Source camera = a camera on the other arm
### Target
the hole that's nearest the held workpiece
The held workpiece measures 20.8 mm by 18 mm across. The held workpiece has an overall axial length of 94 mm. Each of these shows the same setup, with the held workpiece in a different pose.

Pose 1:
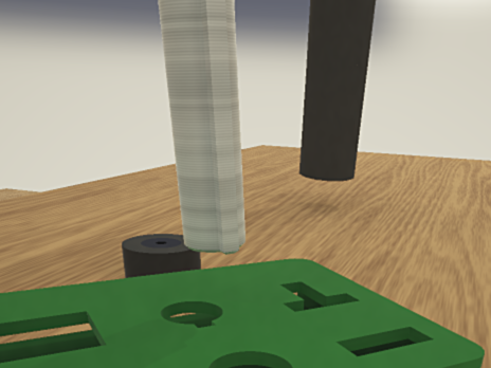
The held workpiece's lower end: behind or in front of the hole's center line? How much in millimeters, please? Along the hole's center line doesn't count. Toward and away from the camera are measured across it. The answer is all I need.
Behind, 3.3 mm
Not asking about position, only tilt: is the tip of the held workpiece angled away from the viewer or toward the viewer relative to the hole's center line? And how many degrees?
Away, 1 degree
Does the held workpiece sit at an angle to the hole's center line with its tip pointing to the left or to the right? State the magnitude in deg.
Right, 3 degrees

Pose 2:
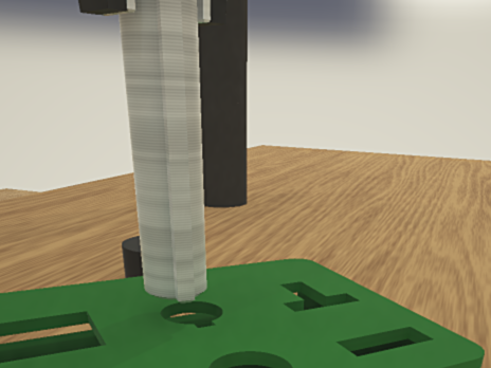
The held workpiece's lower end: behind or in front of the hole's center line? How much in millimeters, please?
In front, 1.4 mm
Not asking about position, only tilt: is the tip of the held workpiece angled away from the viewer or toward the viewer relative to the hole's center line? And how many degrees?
0 degrees
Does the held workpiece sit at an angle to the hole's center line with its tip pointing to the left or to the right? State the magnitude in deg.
0 degrees

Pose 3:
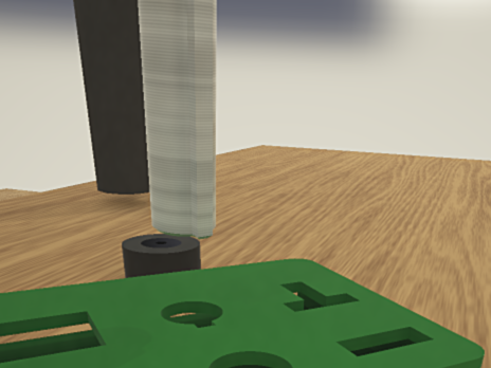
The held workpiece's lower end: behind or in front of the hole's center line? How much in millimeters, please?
Behind, 2.7 mm
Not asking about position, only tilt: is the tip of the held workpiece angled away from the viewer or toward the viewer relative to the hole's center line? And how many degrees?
Away, 4 degrees
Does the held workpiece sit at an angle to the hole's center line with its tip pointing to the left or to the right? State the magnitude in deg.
Left, 1 degree

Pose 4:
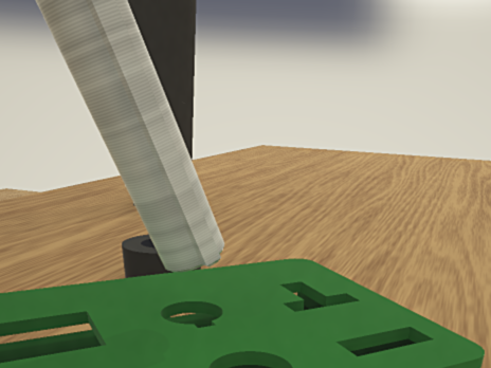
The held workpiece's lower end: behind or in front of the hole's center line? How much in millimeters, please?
In front, 5.2 mm
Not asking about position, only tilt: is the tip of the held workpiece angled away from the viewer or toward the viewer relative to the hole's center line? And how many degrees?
Away, 4 degrees
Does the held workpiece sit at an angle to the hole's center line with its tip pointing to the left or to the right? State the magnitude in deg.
Right, 21 degrees
